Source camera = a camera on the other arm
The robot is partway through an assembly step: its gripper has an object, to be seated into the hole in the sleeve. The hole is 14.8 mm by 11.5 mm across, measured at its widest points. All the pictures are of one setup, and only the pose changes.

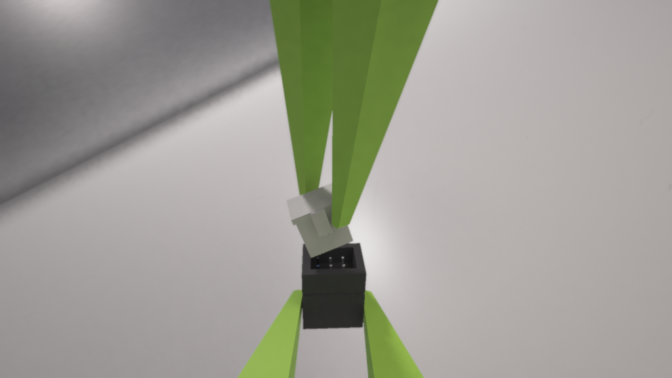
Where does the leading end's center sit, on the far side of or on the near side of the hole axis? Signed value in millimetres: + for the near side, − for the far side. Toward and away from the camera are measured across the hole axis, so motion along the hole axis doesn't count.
-0.7
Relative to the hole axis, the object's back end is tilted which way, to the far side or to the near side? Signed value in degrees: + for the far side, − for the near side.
-7
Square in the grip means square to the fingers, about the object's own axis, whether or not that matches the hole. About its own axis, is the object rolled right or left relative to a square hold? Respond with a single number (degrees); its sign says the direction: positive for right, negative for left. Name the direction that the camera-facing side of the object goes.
-24
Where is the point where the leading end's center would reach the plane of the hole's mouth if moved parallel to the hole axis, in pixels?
(328, 256)

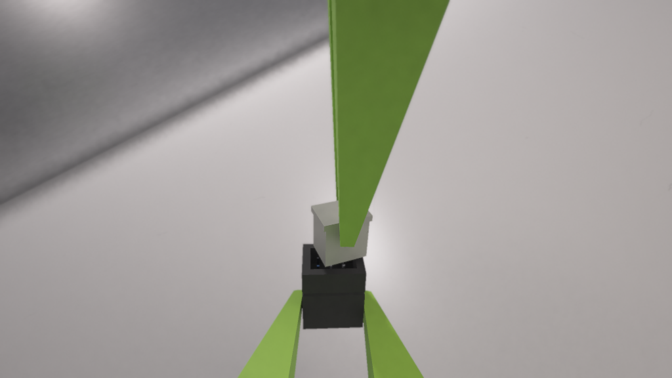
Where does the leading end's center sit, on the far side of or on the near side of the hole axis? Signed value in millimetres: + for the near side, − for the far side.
-0.2
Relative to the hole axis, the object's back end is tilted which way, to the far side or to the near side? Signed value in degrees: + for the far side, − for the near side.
-5
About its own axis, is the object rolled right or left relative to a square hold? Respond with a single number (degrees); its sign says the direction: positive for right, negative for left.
19
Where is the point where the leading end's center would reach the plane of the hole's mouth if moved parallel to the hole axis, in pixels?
(339, 257)

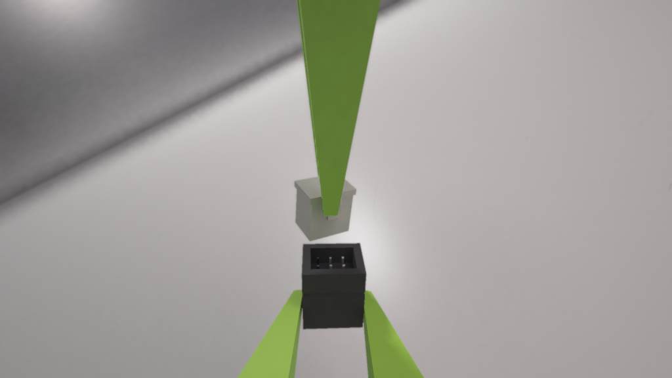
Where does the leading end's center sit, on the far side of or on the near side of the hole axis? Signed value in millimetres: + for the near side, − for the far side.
-4.4
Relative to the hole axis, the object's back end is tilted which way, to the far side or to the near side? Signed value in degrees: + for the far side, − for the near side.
-4
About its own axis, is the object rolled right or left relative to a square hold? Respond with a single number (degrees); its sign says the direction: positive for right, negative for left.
23
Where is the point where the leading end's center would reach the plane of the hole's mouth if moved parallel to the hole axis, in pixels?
(321, 250)

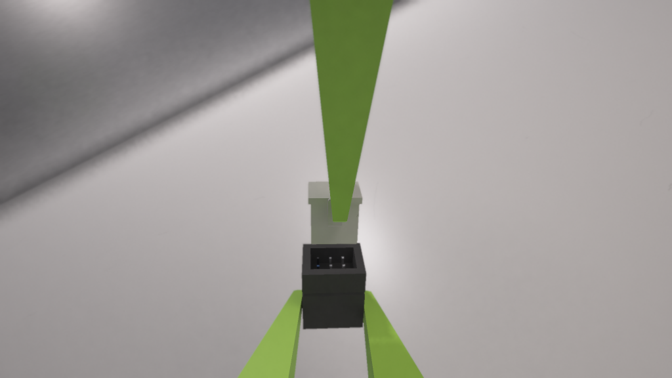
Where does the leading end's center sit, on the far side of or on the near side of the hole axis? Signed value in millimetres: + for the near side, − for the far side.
0.0
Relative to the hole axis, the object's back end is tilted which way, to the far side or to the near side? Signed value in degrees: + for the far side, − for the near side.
0
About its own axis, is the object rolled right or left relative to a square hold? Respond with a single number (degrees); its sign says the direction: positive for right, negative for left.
0
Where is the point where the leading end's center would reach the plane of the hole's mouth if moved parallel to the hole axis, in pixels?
(332, 257)

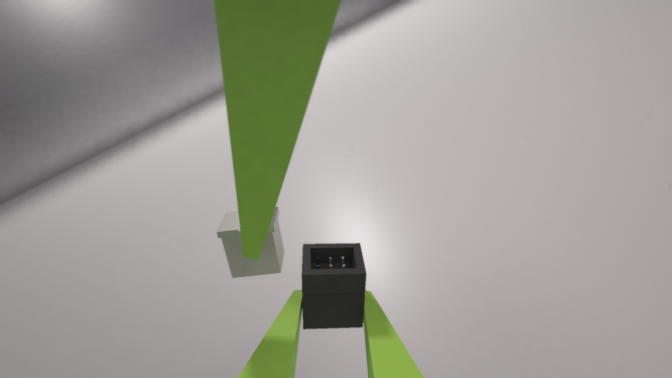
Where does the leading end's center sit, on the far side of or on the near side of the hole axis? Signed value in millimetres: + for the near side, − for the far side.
6.4
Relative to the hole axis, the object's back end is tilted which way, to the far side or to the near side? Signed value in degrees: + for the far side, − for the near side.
2
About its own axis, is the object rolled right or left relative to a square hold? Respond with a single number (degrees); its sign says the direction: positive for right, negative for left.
2
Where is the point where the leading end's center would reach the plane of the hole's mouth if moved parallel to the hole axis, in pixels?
(260, 274)

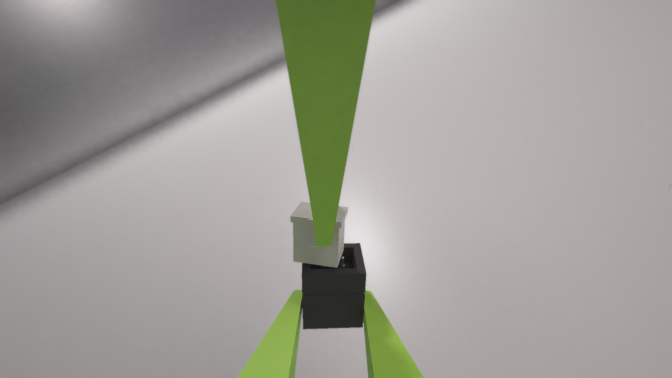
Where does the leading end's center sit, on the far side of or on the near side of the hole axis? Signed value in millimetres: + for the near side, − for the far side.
0.6
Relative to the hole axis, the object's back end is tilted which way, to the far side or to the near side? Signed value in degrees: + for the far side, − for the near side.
5
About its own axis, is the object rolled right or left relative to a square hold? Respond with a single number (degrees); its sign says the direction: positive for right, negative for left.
-15
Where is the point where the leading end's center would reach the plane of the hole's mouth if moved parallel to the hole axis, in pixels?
(319, 258)

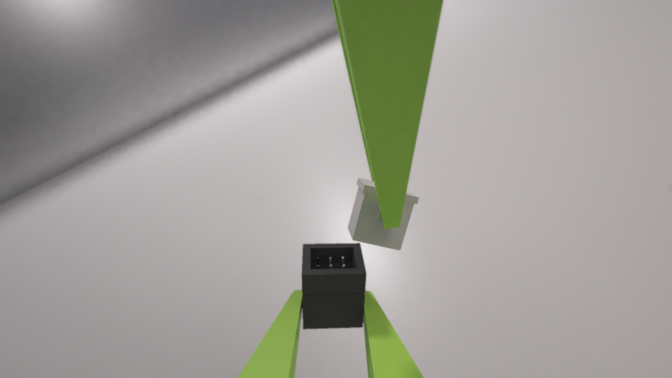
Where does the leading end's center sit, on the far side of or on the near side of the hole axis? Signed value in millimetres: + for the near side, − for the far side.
7.8
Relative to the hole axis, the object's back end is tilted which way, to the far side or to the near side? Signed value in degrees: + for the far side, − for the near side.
16
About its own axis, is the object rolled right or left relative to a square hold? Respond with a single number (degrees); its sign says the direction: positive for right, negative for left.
-5
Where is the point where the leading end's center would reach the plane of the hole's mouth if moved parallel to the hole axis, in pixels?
(369, 275)

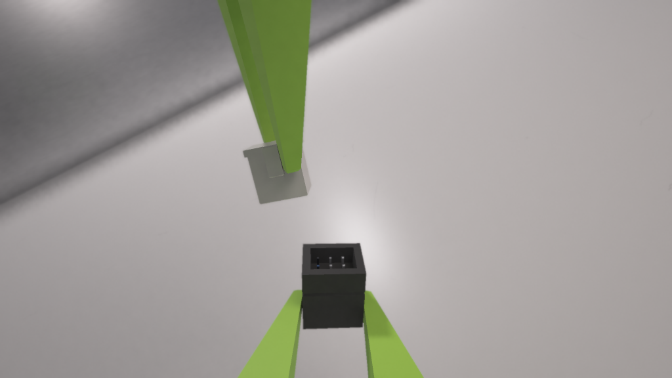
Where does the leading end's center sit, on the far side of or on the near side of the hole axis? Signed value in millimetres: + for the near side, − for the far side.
0.0
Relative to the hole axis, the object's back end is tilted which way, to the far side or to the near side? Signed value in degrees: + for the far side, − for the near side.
12
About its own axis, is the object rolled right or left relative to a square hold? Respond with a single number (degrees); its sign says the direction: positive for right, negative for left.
-25
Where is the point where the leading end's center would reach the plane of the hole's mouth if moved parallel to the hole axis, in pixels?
(289, 258)
